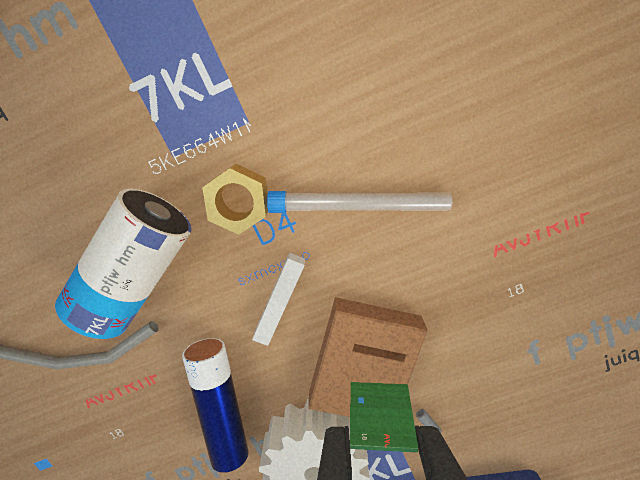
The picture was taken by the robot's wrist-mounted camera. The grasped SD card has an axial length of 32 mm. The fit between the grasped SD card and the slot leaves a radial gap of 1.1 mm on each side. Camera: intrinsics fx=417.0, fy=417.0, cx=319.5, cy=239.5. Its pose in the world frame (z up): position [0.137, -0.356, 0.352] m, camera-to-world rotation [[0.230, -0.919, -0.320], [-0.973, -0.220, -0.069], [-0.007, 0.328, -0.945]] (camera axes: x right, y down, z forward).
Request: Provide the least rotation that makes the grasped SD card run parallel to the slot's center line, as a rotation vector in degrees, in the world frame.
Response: [3, 5, 0]

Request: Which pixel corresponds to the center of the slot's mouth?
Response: (379, 353)

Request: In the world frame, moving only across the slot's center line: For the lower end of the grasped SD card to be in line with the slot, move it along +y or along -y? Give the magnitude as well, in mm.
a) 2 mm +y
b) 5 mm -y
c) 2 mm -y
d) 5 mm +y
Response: b

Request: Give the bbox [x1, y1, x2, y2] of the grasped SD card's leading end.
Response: [350, 381, 407, 387]

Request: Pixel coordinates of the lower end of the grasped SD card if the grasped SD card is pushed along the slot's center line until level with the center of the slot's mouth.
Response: (371, 347)

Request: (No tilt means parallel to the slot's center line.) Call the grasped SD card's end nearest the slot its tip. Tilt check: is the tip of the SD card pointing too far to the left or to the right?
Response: right

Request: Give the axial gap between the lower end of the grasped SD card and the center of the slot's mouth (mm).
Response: 28 mm

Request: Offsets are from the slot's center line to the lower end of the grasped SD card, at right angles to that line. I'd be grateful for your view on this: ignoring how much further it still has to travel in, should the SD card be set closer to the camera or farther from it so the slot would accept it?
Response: farther

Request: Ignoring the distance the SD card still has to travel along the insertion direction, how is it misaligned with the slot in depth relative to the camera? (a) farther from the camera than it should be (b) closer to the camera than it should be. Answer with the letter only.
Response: b

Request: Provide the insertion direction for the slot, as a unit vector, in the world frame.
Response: [0.00, 0.00, -1.00]

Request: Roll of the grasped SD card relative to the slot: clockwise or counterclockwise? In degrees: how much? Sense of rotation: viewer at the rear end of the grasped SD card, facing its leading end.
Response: Counterclockwise, 14 degrees

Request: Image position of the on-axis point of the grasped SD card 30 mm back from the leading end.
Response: (383, 444)

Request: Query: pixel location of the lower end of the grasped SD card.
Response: (378, 384)

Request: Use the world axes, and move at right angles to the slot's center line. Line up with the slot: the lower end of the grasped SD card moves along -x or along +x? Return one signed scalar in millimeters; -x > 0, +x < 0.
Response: 2

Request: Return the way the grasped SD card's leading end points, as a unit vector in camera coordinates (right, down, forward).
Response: [0.08, -0.39, 0.92]

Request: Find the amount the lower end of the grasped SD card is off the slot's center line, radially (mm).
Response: 5 mm
